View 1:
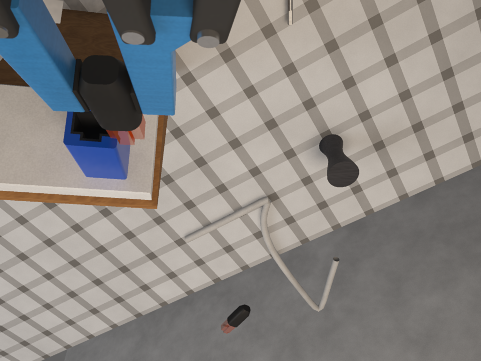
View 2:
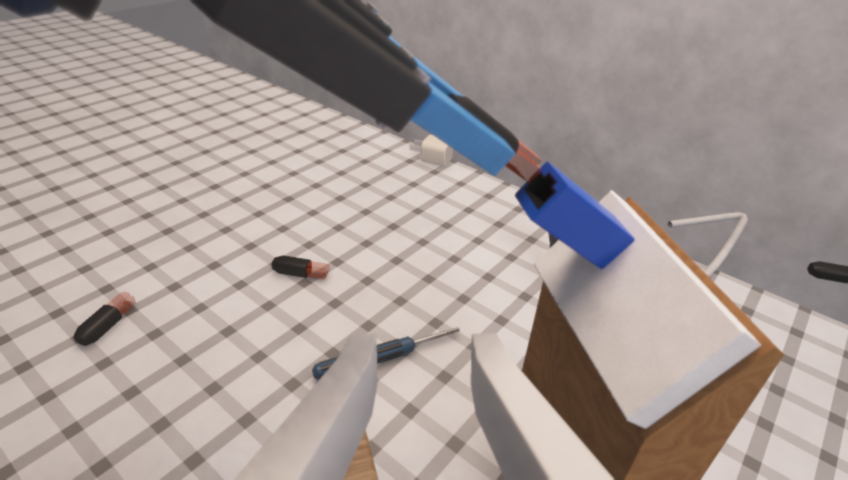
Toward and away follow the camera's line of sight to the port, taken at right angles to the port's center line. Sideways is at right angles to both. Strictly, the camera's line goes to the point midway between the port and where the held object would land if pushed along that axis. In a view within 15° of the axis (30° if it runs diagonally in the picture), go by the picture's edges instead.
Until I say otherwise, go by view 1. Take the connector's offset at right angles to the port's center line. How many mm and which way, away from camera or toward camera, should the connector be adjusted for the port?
6.4 mm away from the camera.

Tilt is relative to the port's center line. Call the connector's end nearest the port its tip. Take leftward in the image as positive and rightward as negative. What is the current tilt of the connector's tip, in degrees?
-4°

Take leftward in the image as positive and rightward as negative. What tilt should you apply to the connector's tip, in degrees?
4°

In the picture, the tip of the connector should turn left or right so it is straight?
left

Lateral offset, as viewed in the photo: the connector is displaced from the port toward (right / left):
Right

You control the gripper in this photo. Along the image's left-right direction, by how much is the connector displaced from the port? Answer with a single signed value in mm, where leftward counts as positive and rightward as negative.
-11.0 mm

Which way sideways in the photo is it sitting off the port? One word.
right

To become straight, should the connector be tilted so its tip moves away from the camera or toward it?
It should be tilted so its tip moves away from the camera.
